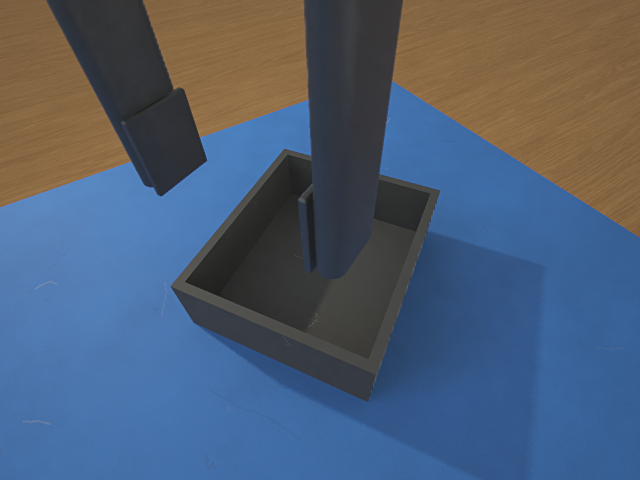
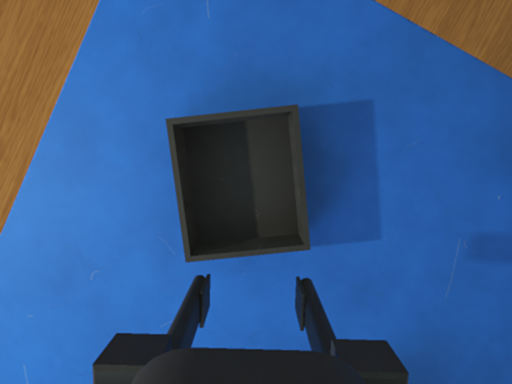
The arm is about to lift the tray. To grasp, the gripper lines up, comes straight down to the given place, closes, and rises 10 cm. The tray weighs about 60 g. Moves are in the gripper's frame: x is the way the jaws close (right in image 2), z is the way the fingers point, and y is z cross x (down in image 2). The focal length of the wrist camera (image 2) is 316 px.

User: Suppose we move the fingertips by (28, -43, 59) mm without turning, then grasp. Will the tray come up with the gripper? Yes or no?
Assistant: No

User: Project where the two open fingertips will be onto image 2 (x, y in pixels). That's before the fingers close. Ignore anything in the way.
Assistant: (267, 191) and (330, 192)

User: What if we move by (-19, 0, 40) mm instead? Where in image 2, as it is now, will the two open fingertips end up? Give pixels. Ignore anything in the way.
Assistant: (189, 260) and (257, 262)

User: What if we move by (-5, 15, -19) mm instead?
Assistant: (193, 341) and (288, 344)

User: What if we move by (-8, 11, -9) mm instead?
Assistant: (190, 319) and (280, 322)

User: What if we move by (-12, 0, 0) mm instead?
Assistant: (187, 289) and (272, 291)
